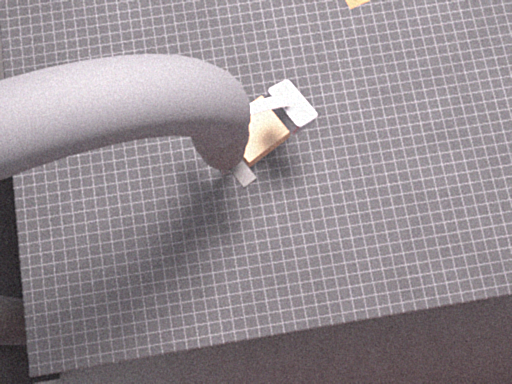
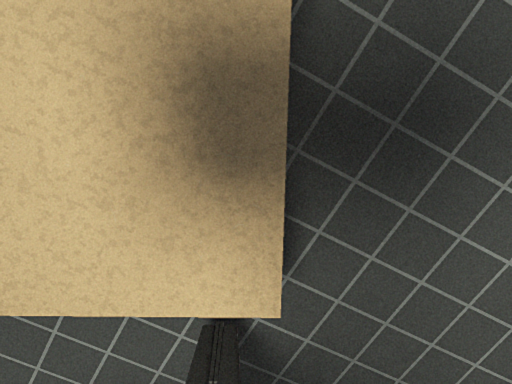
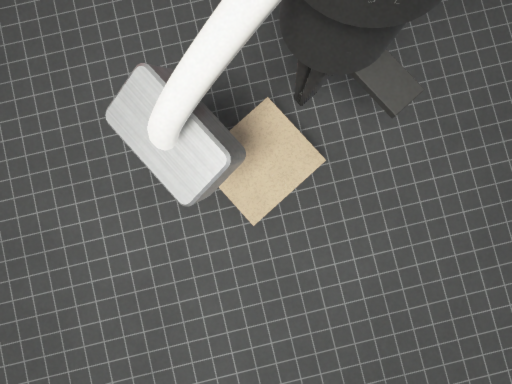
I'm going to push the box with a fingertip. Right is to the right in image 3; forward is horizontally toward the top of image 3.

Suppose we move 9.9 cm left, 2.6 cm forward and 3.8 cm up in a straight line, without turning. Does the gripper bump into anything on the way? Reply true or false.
false
